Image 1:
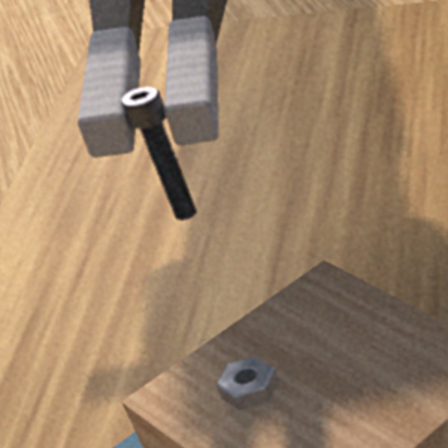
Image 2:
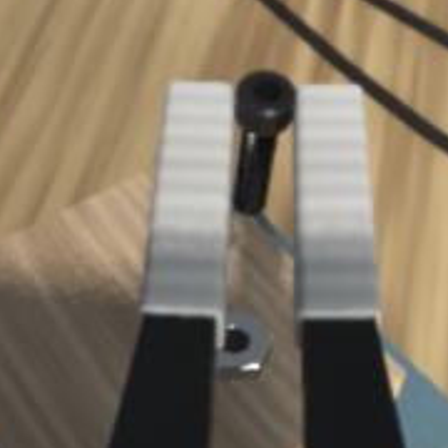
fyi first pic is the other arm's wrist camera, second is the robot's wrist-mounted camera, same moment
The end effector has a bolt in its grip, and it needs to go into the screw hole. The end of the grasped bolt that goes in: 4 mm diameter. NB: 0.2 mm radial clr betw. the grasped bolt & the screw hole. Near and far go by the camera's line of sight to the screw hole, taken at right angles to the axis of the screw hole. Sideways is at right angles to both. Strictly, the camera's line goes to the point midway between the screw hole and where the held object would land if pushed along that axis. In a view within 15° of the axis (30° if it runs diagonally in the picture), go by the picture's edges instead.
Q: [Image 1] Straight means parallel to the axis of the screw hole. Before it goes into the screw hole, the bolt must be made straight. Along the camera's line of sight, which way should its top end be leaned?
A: Toward the camera
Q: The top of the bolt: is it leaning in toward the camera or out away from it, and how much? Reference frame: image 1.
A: Out away from the camera, 3 degrees
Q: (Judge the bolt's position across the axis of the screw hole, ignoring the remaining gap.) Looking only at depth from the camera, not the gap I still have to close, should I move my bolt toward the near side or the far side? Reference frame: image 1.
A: Toward the near side.
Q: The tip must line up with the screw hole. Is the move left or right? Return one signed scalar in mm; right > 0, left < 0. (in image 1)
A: 0.6
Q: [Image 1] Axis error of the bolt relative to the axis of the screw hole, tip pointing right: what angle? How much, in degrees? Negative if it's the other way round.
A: 2
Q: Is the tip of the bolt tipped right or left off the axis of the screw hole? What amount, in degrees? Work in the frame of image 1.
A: 2° right
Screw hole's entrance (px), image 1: [245, 375]
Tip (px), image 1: [186, 214]
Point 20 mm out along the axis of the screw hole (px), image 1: [217, 294]
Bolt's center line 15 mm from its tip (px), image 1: [154, 134]
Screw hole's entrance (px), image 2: [234, 339]
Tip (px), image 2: [249, 203]
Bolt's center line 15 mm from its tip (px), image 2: [260, 129]
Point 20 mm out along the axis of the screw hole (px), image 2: [238, 270]
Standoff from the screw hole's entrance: 36.8 mm
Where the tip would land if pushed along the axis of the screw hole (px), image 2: [239, 343]
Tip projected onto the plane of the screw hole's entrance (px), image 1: [241, 373]
